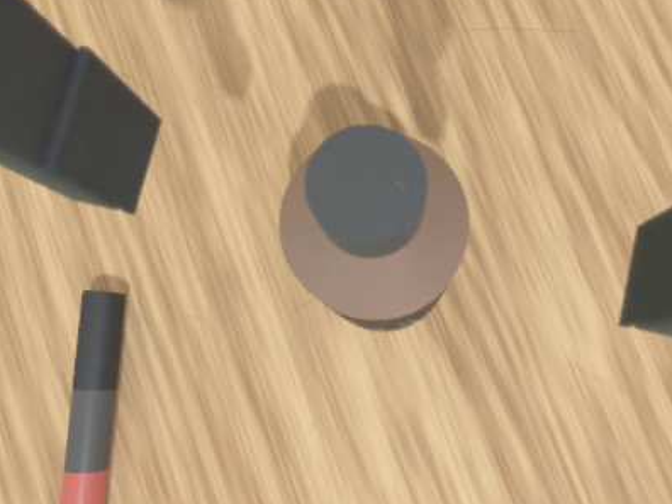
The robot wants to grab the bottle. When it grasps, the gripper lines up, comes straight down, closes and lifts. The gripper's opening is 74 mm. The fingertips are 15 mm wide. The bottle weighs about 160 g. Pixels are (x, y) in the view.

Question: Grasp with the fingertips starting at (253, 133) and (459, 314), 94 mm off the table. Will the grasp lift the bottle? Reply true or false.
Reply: true
